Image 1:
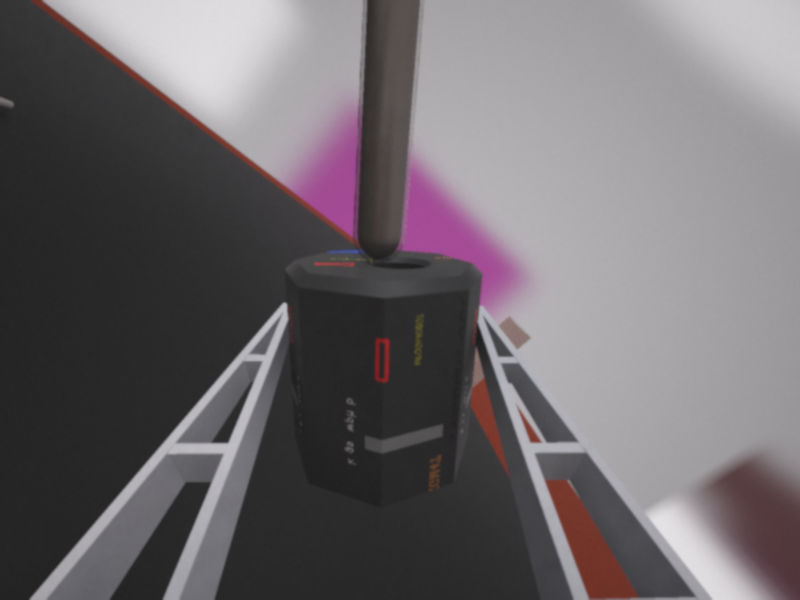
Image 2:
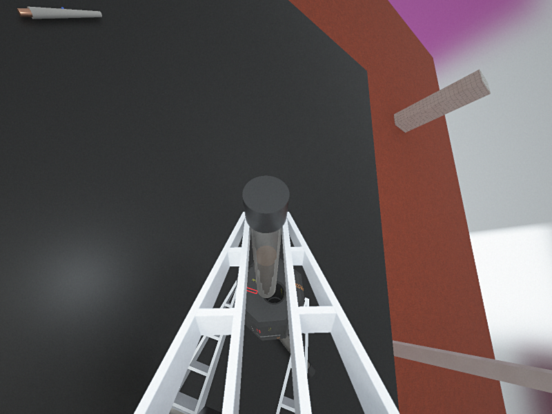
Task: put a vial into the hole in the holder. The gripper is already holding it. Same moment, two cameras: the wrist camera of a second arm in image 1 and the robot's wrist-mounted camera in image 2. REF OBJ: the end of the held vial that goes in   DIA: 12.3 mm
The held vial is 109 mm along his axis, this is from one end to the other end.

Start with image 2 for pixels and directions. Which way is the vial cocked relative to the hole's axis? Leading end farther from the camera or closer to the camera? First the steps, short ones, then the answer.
Leading end at (266, 290)
50 mm back along its center line: (266, 263)
If it were straight, that would be at (262, 258)
The difference has a component of 5.0 px closer to the camera
At about 1.81 px/mm, that's 5.0 / 1.81 = 2.8 mm
Its tail end leans asin(2.8 / 50) = 3° that way, so its leading end points farther from the camera
So: Farther
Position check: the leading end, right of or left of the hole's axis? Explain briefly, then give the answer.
Leading end at (266, 290), hole at (274, 292)
Gap along the axis ≈ 0.2 mm
Pushed straight in, it lands at (266, 290)
Its miss has a component of 7.6 px left
Scale that way ≈ 1.48 px/mm
Offset = 7.6 / 1.48 = 5.1 mm
So: Left
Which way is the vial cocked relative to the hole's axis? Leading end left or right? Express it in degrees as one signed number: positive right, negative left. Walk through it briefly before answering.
Leading end at (266, 290)
50 mm back along its center line: (266, 263)
If it were straight, that would be at (262, 258)
The difference has a component of 3.2 px right
At about 1.95 px/mm, that's 3.2 / 1.95 = 1.6 mm
Its tail end leans asin(1.6 / 50) = 2° that way, so its leading end points left
So: -2
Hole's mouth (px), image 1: (398, 262)
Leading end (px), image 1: (377, 261)
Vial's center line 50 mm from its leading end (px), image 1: (392, 17)
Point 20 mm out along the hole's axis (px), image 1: (401, 176)
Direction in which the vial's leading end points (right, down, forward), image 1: [-0.08, 0.95, 0.31]
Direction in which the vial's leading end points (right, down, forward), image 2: [-0.03, 0.56, 0.83]
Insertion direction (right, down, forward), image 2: [0.01, 0.60, 0.80]
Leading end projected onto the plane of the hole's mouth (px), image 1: (377, 262)
